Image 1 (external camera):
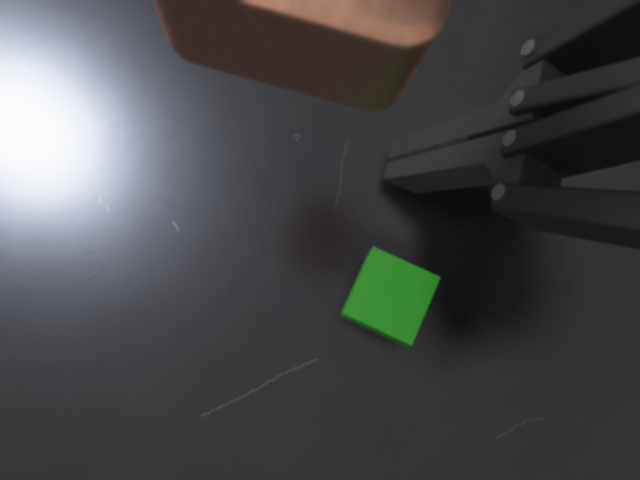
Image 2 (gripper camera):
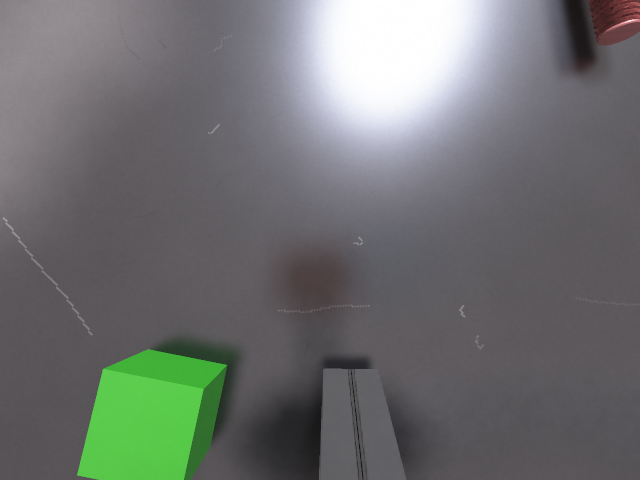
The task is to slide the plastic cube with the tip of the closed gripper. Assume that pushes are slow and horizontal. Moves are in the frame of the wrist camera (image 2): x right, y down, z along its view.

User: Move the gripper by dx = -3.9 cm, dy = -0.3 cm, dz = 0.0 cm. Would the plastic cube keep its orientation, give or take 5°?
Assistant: No.
